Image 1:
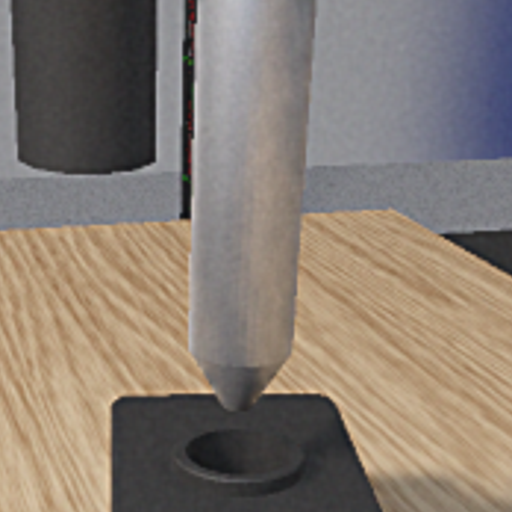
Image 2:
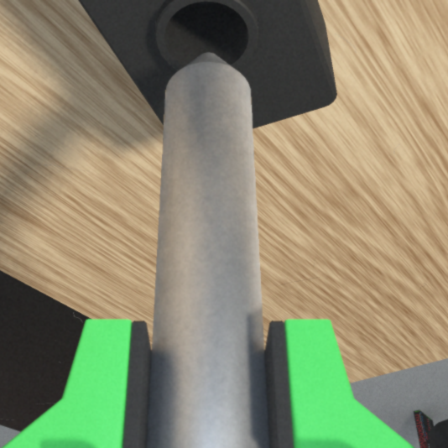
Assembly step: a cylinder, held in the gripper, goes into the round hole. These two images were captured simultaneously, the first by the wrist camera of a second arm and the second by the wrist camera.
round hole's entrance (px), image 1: (238, 451)
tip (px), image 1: (237, 406)
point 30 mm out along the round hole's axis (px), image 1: (245, 288)
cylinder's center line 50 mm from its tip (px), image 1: (251, 108)
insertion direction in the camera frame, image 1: [-0.02, 0.88, 0.47]
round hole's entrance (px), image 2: (206, 38)
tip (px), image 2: (208, 61)
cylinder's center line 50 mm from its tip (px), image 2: (208, 250)
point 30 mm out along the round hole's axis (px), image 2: (207, 134)
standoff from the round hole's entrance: 9 mm
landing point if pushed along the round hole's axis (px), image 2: (207, 35)
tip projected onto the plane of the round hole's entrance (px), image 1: (235, 452)
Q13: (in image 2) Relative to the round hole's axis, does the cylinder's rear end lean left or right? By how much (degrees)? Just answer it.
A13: 0°
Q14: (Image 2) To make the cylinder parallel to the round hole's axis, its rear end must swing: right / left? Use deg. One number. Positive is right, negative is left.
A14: 0
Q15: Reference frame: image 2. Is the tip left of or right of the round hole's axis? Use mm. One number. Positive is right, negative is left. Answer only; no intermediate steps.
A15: 0
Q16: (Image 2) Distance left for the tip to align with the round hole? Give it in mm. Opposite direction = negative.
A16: 0
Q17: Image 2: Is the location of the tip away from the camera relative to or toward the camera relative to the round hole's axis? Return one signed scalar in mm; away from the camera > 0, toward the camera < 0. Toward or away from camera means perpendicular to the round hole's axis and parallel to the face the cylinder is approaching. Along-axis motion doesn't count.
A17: -1
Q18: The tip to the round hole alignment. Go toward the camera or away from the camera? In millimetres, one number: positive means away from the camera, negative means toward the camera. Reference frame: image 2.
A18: 1
